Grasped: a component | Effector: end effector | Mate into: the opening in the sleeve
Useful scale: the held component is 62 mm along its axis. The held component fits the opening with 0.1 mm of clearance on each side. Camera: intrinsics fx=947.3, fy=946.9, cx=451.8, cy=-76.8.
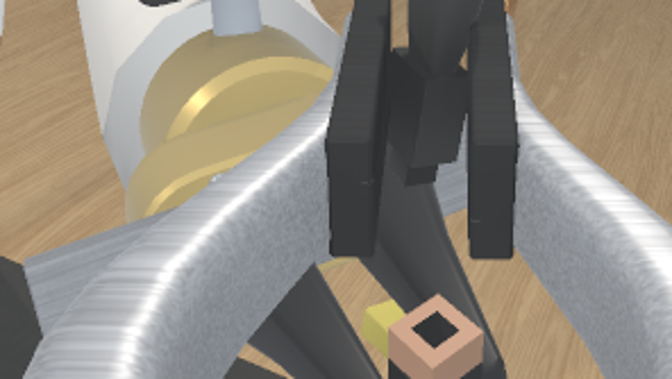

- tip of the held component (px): [411, 175]
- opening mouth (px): [435, 329]
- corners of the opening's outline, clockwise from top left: [410, 328], [436, 310], [460, 330], [434, 349]
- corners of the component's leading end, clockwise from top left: [388, 168], [419, 164], [435, 182], [404, 187]
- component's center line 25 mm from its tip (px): [440, 17]
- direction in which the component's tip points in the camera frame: [-0.17, 0.95, 0.27]
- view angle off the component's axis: 59°
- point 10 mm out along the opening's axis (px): [436, 278]
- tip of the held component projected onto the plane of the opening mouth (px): [412, 306]
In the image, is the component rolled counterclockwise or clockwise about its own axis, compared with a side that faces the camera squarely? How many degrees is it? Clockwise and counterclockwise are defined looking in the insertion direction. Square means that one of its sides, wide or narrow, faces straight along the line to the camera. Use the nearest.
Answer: counterclockwise, 32°
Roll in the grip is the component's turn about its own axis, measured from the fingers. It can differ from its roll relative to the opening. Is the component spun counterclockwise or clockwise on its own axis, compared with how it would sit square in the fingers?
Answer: counterclockwise
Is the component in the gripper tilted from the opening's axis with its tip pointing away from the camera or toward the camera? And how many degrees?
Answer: toward, 7°
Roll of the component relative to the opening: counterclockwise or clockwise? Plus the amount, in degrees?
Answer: clockwise, 14°
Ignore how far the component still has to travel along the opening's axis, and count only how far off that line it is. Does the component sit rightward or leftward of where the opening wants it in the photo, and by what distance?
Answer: Leftward, 3.6 mm
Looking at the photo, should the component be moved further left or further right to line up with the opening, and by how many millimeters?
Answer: Further right, 3.6 mm
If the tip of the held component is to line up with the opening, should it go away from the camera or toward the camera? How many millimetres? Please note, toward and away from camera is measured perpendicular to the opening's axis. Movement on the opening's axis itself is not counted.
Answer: toward, 4.6 mm
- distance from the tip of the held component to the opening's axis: 5.8 mm
